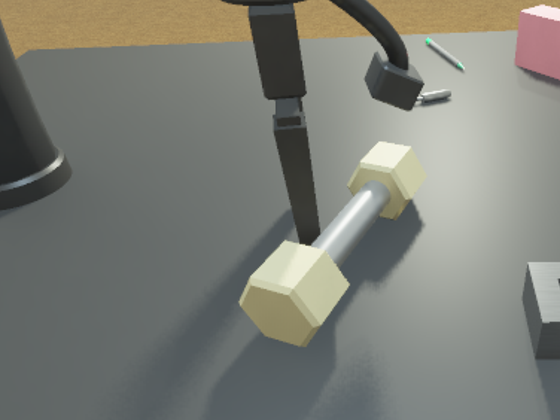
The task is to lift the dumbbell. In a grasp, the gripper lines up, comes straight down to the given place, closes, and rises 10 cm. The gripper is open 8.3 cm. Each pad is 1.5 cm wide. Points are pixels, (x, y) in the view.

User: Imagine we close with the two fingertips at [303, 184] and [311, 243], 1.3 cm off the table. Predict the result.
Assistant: The fingers miss it, and close on air.
